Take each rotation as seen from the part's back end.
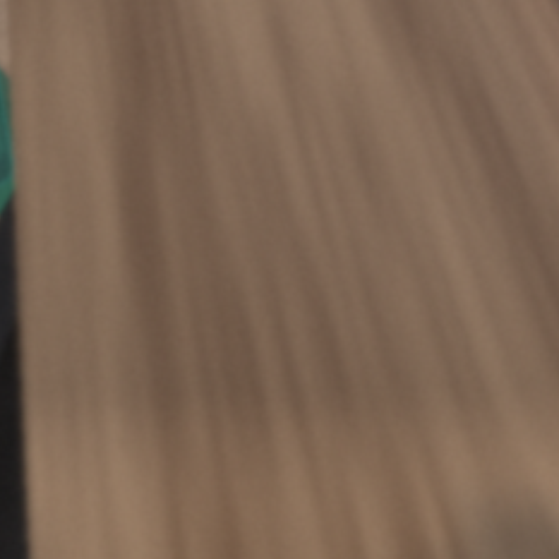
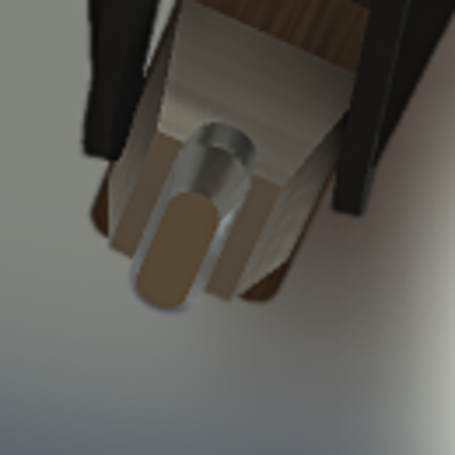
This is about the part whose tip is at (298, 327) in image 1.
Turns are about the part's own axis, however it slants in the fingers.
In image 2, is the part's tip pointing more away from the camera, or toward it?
toward
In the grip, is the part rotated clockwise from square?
no
